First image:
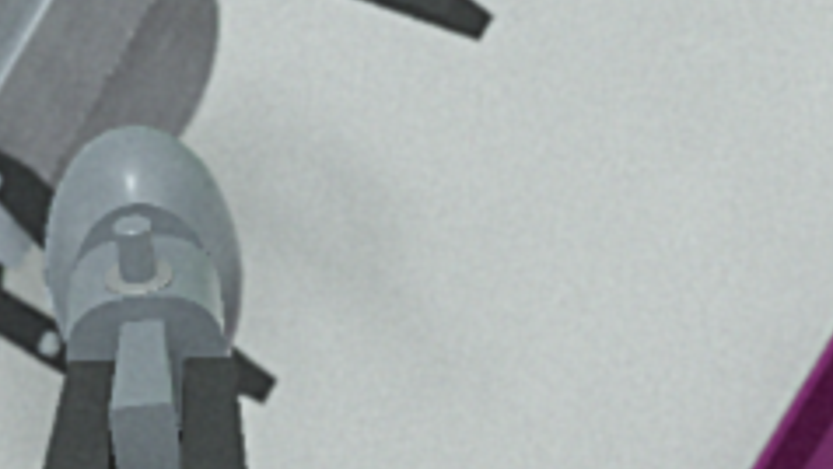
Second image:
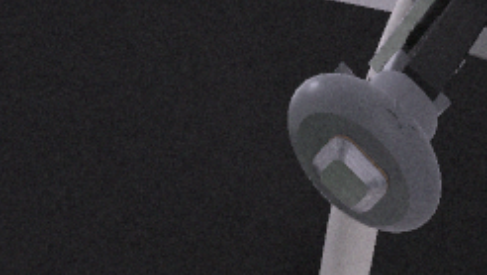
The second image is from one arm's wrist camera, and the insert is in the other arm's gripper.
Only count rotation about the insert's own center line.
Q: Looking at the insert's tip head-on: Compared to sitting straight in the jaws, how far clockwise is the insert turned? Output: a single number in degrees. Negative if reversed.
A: 3
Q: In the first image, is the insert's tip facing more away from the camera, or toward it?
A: Away
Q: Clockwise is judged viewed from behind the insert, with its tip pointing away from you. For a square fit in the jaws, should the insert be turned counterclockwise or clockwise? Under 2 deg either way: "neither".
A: Clockwise
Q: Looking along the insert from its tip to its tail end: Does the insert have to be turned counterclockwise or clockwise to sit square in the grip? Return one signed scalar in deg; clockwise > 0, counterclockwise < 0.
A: -3
